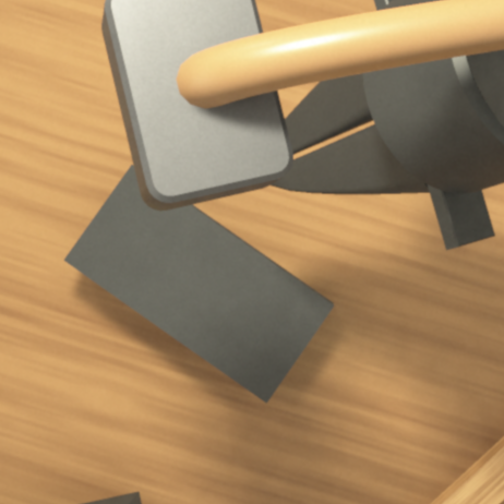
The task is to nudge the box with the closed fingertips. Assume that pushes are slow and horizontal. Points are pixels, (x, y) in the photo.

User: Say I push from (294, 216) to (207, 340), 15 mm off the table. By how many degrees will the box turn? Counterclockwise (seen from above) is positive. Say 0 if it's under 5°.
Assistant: -41
